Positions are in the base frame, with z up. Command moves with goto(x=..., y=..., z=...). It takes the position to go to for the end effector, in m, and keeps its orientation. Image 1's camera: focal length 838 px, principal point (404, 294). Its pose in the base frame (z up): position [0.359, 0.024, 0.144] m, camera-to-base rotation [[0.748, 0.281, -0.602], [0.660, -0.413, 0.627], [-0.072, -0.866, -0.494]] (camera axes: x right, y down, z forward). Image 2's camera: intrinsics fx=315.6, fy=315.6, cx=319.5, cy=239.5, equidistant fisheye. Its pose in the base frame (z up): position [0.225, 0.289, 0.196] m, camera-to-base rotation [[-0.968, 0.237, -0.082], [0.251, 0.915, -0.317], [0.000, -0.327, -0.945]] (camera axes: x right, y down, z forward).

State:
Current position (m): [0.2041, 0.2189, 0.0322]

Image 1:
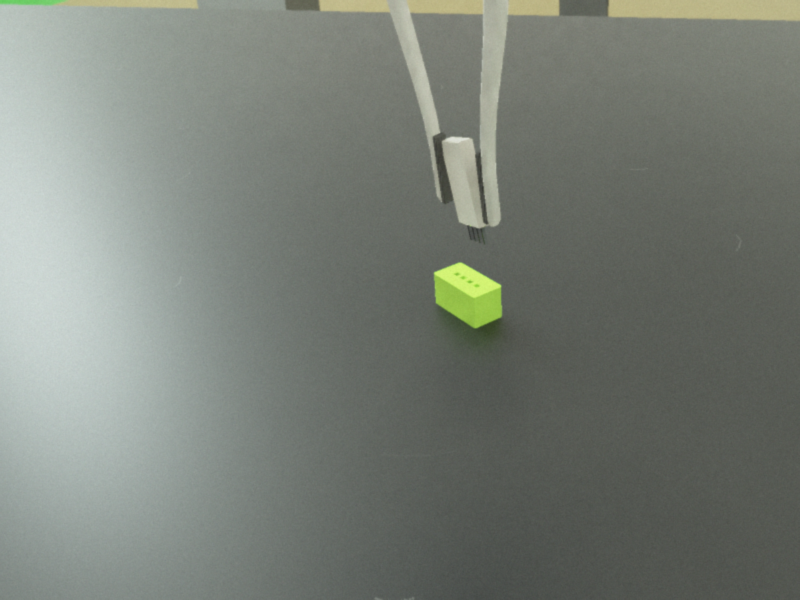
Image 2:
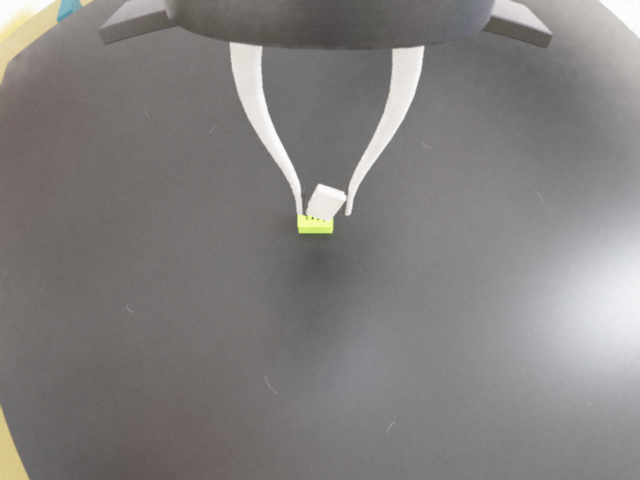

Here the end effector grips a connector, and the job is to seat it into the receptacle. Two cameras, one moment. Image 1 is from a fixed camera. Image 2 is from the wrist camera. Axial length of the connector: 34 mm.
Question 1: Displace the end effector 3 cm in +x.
goto(x=0.2341, y=0.2189, z=0.0322)
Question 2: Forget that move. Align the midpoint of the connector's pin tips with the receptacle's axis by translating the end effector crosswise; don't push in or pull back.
goto(x=0.2027, y=0.2136, z=0.0322)
